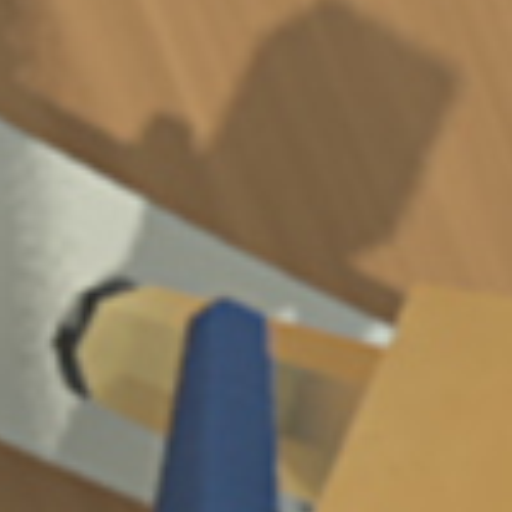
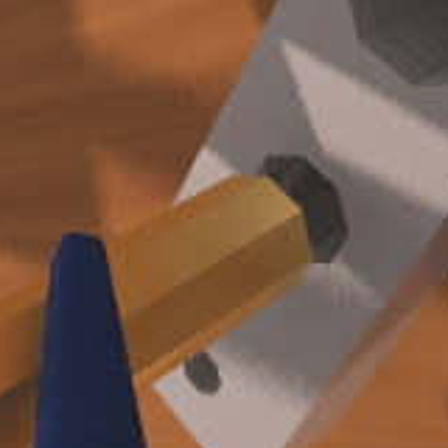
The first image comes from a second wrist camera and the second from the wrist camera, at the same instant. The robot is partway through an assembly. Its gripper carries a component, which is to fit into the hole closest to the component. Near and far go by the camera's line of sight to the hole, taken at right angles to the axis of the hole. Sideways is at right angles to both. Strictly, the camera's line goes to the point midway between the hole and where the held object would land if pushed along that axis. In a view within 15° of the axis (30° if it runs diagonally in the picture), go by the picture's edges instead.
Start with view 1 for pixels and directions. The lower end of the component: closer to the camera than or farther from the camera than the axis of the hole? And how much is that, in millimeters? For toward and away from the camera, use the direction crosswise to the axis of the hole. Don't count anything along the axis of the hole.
closer, 0.1 mm
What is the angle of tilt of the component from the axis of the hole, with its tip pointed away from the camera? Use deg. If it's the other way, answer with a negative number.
0
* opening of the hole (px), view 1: (115, 343)
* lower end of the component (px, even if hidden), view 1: (140, 353)
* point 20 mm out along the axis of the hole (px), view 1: (194, 374)
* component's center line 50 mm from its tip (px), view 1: (401, 445)
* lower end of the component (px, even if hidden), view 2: (265, 228)
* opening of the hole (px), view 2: (298, 208)
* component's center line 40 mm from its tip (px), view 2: (35, 367)
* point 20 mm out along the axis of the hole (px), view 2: (201, 267)
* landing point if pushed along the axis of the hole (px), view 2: (297, 208)
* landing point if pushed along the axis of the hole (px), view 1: (115, 343)
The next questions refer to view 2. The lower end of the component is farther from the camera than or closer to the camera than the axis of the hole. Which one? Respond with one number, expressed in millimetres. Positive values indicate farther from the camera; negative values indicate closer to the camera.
+0.1
